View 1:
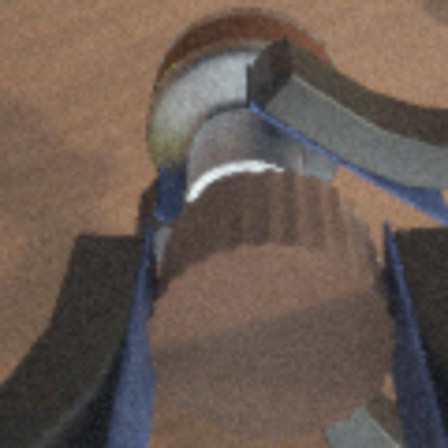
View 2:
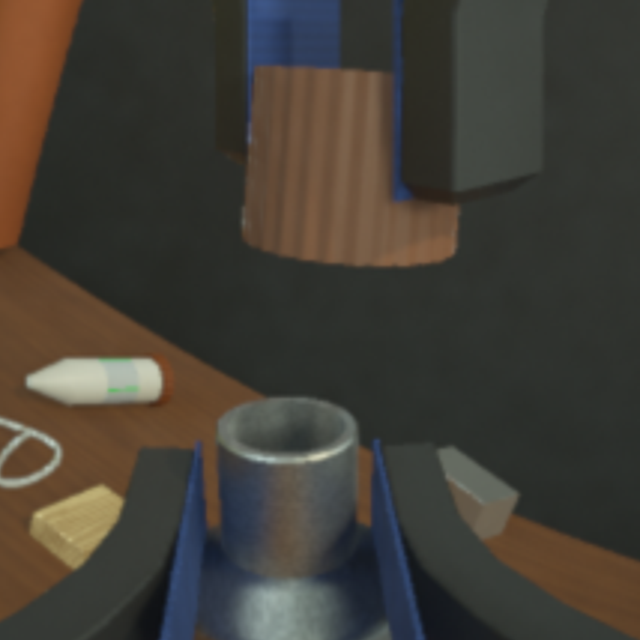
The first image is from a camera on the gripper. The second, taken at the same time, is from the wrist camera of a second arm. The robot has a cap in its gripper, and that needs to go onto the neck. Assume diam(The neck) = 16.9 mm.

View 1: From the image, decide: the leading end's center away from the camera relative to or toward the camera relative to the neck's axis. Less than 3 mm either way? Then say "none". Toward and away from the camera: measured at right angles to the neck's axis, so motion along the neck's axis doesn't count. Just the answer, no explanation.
Toward
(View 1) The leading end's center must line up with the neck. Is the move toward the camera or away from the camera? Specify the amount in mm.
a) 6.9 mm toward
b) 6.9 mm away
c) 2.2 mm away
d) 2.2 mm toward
b
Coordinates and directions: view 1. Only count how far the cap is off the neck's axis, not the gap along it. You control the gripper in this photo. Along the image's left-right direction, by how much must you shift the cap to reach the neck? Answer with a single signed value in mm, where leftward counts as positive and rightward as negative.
+3.1 mm
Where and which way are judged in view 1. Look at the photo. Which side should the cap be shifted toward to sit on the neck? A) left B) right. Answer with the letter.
A
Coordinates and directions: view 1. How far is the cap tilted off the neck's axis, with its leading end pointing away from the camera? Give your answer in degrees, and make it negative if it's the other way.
6
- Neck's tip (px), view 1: (245, 213)
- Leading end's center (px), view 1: (270, 260)
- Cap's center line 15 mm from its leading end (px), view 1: (271, 325)
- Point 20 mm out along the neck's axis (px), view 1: (243, 294)
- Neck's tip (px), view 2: (286, 425)
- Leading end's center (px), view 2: (348, 243)
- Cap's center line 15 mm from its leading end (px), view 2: (358, 113)
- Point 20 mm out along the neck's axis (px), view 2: (284, 269)
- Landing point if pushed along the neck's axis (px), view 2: (348, 418)
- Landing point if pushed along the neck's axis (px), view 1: (268, 171)
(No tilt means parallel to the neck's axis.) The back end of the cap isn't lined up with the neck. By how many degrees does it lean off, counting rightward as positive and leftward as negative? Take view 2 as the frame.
+4°
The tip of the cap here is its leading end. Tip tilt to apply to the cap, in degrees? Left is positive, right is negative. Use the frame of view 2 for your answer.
-4°
